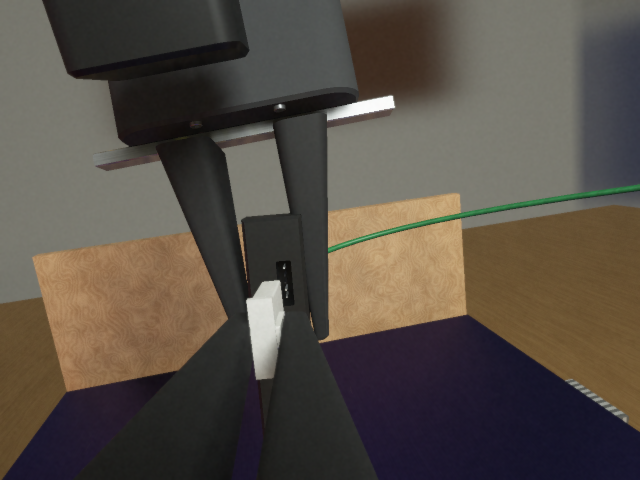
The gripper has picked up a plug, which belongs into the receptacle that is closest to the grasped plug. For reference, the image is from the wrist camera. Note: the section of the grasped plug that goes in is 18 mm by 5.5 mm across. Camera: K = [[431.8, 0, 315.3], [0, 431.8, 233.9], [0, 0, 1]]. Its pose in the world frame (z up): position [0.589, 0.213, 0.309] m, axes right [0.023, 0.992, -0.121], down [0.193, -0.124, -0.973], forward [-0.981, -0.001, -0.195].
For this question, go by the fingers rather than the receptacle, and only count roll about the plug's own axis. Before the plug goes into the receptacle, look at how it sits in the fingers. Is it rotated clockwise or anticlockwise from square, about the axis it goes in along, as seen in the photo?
It's rotated anticlockwise from square.
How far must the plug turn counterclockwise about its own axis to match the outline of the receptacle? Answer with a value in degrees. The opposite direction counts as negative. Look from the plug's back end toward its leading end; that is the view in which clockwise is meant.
-1
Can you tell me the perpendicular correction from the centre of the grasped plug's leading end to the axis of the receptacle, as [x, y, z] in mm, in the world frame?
[0.2, 0.2, -3.1]
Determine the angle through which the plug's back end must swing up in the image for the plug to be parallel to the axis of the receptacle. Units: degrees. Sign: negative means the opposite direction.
-1
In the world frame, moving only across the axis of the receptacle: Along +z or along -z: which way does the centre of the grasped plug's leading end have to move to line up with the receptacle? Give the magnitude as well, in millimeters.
3.1 mm -z
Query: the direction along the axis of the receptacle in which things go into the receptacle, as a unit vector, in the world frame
[-1.00, 0.00, -0.07]
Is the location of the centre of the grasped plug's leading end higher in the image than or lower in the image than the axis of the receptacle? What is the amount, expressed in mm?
3.1 mm higher
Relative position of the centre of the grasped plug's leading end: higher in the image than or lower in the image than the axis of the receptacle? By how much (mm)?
3.1 mm higher
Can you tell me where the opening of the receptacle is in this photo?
(285, 283)
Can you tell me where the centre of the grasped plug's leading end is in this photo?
(274, 310)
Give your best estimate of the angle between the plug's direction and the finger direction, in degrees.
14
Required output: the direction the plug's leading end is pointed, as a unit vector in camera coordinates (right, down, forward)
[0.01, -0.10, 0.99]
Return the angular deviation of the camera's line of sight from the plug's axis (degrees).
17
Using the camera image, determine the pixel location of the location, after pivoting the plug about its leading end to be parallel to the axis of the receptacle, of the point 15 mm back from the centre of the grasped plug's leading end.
(269, 328)
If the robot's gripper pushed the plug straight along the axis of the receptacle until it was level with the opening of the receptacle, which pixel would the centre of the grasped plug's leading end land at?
(283, 276)
